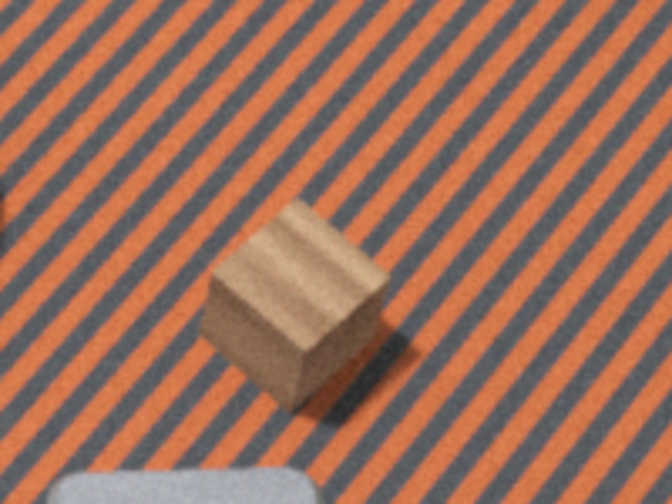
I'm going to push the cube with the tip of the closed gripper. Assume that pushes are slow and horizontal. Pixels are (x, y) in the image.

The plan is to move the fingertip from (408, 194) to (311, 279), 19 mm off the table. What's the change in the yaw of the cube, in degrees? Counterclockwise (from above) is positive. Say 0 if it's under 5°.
0
